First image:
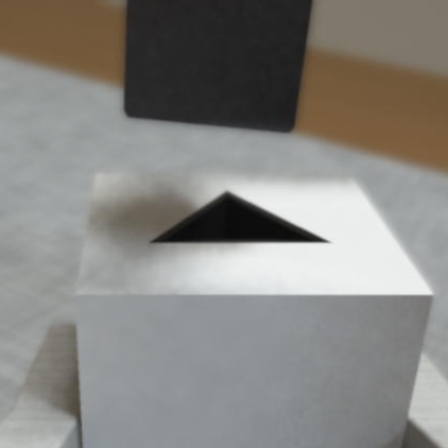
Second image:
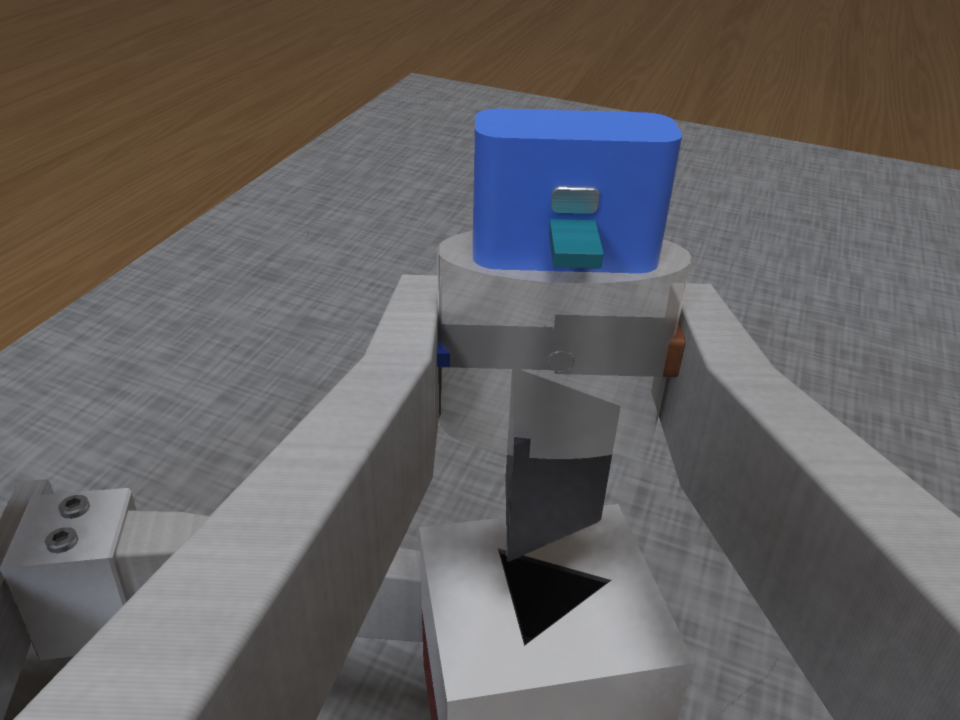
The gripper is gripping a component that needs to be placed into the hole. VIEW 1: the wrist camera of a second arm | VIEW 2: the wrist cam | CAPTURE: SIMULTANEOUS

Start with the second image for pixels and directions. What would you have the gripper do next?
Tilt the component's tail end 3° away from the camera, pivoting on its tip. Roll it 11° counterclockwise, as seen from its tail end. Move the component 1.9 mm right and 2.4 mm towards the camera. Then guide it straight in.
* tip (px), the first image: (213, 114)
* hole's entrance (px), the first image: (235, 223)
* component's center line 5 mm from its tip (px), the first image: (218, 57)
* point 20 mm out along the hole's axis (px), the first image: (249, 8)
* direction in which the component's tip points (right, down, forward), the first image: [-0.04, 0.84, 0.54]
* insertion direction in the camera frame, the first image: [0.00, 0.84, 0.54]
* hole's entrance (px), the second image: (544, 589)
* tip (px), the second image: (537, 521)
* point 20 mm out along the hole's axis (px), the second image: (555, 486)
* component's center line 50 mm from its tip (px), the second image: (570, 182)
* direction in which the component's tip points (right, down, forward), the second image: [-0.02, 0.81, 0.59]
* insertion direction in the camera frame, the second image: [-0.02, 0.83, 0.55]
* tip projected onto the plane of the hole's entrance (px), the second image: (532, 574)
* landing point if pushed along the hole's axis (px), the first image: (208, 227)
